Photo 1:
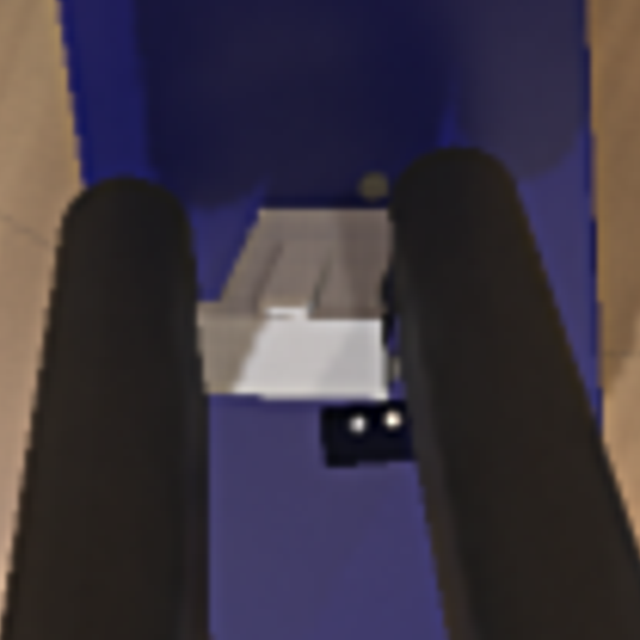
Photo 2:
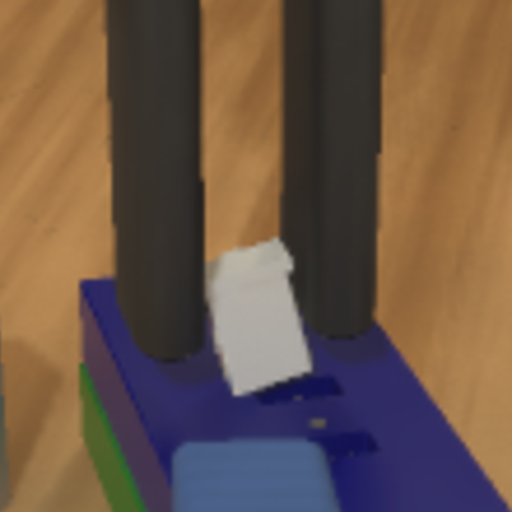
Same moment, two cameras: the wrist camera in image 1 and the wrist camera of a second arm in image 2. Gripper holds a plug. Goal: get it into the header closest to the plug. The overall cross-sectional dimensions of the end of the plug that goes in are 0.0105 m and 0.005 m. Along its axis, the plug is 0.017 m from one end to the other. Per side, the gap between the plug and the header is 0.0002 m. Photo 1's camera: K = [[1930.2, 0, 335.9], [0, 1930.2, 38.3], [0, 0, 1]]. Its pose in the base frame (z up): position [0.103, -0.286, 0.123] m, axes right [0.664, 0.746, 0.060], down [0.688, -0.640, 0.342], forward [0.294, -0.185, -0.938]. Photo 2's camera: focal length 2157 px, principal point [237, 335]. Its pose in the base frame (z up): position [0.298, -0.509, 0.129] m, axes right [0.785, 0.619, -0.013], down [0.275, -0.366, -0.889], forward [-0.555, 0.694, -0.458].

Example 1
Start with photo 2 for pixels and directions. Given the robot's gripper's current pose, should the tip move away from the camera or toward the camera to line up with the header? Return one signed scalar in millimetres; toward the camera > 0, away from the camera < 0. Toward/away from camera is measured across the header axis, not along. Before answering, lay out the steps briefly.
Photo 2: tip at [269, 376], header at [297, 389]
Photo 1: tip at [335, 239], header at [379, 253]
Let g be the gap along the axis, d the offset away from photo 2's camera, and s the offset to the right in photo 2
s ≈ -3.5 mm
In photo 2 it looks 1.7 mm out along the axis: 0.88 g + 0.48 d = 1.7
In photo 1 it looks -1.5 mm out along the axis: 0.45 g - 0.83 d + 0.32 s = -1.5
Solving: g = 1.3 mm, d = 1.2 mm
So: 1.2
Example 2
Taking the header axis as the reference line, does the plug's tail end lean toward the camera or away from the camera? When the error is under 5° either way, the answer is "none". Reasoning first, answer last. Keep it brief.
Tip at [269, 376]
10 mm back along its center line: [250, 308]
If it were straight, that would be at [269, 304]
The difference has a component of 2.1 px toward the camera
At about 3.62 px/mm, that's 2.1 / 3.62 = 0.6 mm
Its tail end leans asin(0.6 / 10) = 3° that way, so its tip points away from the camera
So: none
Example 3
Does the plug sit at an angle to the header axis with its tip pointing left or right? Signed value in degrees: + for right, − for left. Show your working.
Tip at [269, 376]
10 mm back along its center line: [250, 308]
If it were straight, that would be at [269, 304]
The difference has a component of 18.2 px left
At about 8.11 px/mm, that's 18.2 / 8.11 = 2.2 mm
Its tail end leans asin(2.2 / 10) = 13° that way, so its tip points right
So: 13
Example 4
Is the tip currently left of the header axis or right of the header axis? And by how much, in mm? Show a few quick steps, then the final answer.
Tip at [269, 376], header at [297, 389]
Gap along the axis ≈ 1.3 mm
Pushed straight in, it lands at [269, 385]
Its miss has a component of 28.0 px left
Scale that way ≈ 7.97 px/mm
Offset = 28.0 / 7.97 = 3.5 mm
So: left, 3.5 mm
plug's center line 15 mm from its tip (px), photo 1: [294, 344]
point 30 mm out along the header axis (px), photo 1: [421, 487]
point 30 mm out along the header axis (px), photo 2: [297, 168]
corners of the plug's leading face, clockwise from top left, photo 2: [225, 380], [303, 353], [314, 371], [235, 399]
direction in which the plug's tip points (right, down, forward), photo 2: [0.24, 0.84, 0.49]
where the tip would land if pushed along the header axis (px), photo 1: [334, 231]
